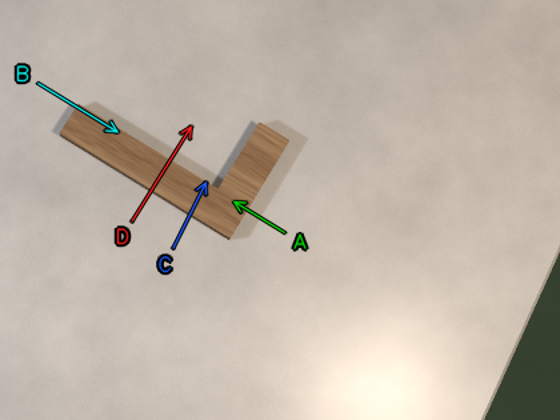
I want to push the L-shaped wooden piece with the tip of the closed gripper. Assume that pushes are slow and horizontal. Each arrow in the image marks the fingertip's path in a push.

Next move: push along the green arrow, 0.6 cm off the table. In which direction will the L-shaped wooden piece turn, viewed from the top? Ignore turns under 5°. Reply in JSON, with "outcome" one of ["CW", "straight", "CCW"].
{"outcome": "straight"}
